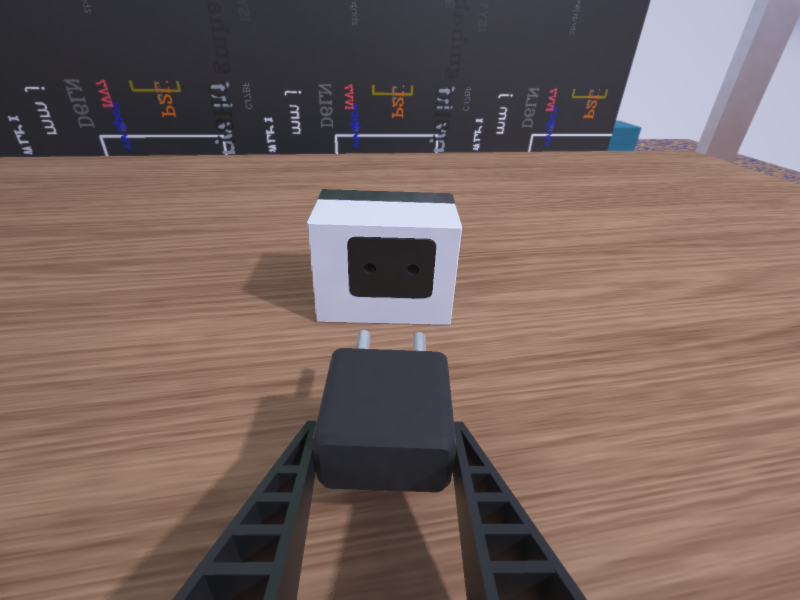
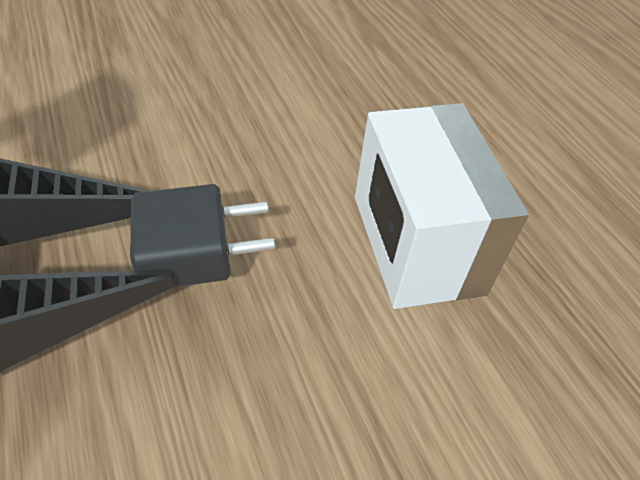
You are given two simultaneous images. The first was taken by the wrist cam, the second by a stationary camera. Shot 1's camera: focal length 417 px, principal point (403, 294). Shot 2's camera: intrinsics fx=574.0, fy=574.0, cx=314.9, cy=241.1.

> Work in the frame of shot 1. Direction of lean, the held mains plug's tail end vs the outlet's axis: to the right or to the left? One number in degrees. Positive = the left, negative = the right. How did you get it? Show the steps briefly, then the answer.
Tip at (391, 335)
50 mm back along its center line: (383, 464)
If it were straight, that would be at (388, 459)
The difference has a component of 4.7 px to the left
At about 4.03 px/mm, that's 4.7 / 4.03 = 1.2 mm
Its tail end leans asin(1.2 / 50) = 1° that way, so its tip points to the right
Answer: 1
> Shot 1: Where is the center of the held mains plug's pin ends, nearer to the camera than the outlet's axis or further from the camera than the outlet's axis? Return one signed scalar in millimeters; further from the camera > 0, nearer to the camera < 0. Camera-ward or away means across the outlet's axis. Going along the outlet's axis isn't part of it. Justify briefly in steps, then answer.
Shot 1: tip at (391, 335), outlet at (391, 269)
Shot 2: tip at (271, 224), outlet at (384, 208)
Let g be the gap along the axis, d the offset away from shot 1's camera, and s the offset to the right in shot 1
s ≈ 0.9 mm
In shot 1 it looks 22.8 mm out along the axis: 0.48 g + 0.88 d = 22.8
In shot 2 it looks 44.0 mm out along the axis: 0.95 g + 0.23 d - 0.19 s = 44.0
Solving: g = 46.3 mm, d = 0.6 mm
Answer: 0.6
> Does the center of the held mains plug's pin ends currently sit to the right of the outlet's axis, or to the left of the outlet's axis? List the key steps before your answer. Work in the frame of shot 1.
Tip at (391, 335), outlet at (391, 269)
Gap along the axis ≈ 46.2 mm
Pushed straight in, it lands at (393, 270)
Its miss has a component of 2.2 px to the right
Scale that way ≈ 2.27 px/mm
Offset = 2.2 / 2.27 = 1.0 mm
Answer: Right
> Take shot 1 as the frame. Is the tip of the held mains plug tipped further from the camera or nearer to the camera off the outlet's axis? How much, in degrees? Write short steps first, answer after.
If it were straight, the held mains plug would be seen about 38° from end-on
It's seen about 40° from end-on
Its tail end leans 40 - 38 = 2° further from the camera, so its tip points nearer to the camera
Answer: Nearer, 2°
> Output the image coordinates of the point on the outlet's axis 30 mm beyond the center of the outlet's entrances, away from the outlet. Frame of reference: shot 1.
(390, 307)
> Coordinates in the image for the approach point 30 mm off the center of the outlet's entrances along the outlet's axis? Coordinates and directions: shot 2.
(311, 217)
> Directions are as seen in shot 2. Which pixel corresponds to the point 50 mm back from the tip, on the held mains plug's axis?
(140, 241)
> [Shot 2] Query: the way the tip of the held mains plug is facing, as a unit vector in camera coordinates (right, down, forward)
[0.98, -0.13, 0.13]
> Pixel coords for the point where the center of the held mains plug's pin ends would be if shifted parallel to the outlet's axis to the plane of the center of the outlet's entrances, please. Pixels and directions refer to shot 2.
(384, 211)
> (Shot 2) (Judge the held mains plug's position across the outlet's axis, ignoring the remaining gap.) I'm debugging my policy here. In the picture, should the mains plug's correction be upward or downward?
Upward
